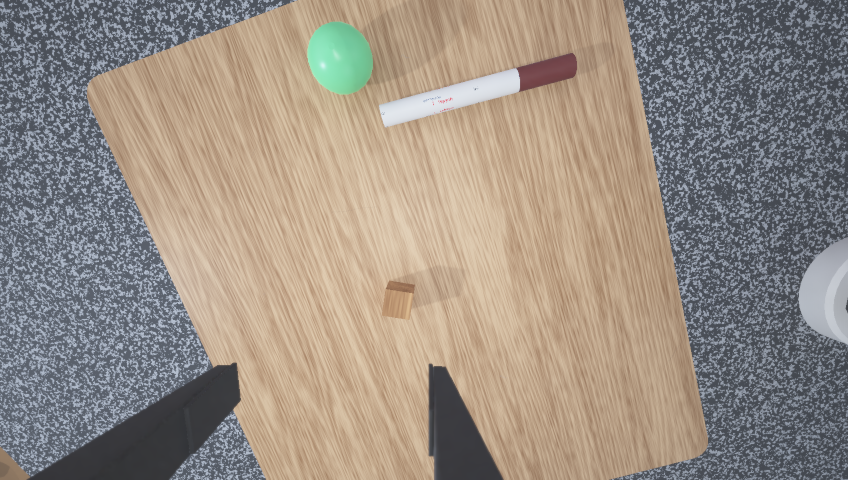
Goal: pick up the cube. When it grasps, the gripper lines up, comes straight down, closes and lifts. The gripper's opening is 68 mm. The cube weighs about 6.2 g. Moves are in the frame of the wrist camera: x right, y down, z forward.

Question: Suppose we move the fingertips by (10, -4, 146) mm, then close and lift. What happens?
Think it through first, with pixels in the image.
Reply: Open fingertips: (354, 297) and (437, 297)
Their height above the table: 6 mm
Way in: clear.
The fingers overlap it by 16 mm from their tips.
Width at the pads: 23 mm
Once gripped, the pads press on it head-on.
Weight: about 6.2 g
Center of mass: (398, 299), 0 mm horizontally from the middle of where it's gripped
The pads can hold that.
Answer: It's held firmly, and lifts cleanly.

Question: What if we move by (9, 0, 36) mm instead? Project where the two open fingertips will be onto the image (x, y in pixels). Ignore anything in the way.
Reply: (303, 347) and (447, 348)
